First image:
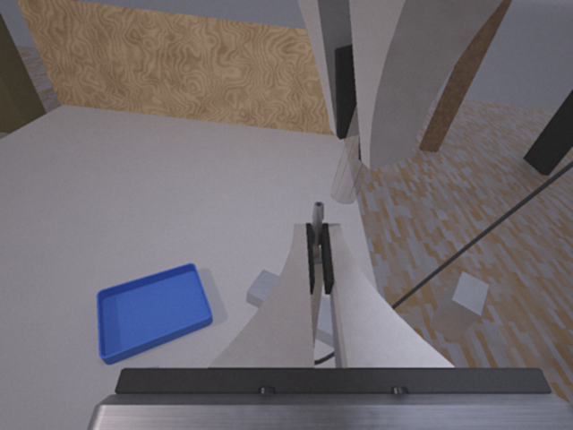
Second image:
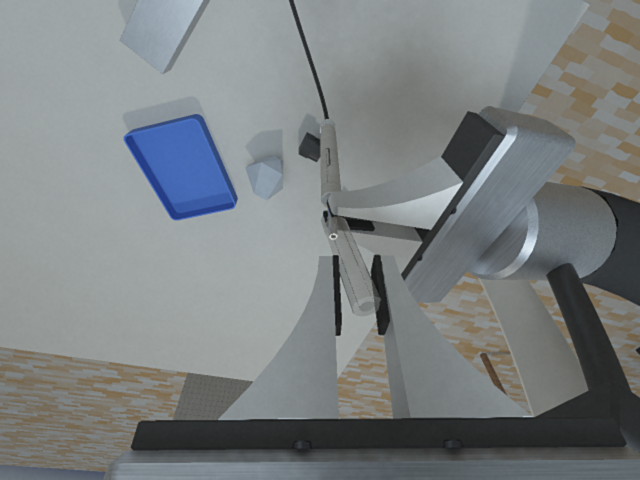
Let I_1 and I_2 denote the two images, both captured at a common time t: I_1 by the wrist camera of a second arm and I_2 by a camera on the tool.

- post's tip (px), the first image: [319, 204]
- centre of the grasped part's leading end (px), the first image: [343, 194]
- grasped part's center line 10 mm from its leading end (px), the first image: [350, 174]
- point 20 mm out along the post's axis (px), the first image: [323, 155]
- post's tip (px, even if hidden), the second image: [333, 236]
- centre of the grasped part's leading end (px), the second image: [335, 225]
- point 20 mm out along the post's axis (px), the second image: [335, 270]
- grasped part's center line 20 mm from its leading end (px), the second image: [347, 257]
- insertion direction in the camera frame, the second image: [0.00, -0.68, 0.74]
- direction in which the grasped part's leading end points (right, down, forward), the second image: [-0.20, -0.63, 0.75]
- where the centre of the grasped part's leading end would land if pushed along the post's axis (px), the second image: [335, 221]
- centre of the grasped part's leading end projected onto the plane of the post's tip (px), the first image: [342, 201]
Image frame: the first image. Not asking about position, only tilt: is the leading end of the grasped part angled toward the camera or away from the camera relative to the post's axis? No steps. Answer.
away
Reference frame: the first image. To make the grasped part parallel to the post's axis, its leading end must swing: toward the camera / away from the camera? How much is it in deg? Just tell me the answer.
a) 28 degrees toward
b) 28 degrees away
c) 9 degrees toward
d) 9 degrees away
c
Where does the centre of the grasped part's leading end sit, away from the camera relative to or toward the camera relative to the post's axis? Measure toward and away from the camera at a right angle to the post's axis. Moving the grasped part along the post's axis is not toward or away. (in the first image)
away
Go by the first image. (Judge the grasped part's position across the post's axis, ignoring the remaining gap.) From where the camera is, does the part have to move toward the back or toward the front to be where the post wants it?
front
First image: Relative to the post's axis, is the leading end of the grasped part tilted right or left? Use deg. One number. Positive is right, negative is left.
-7
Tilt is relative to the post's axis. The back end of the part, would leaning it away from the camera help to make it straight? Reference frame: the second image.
Yes
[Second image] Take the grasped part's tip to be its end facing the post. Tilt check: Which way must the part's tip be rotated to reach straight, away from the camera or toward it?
The tip must be rotated 2° toward the camera.
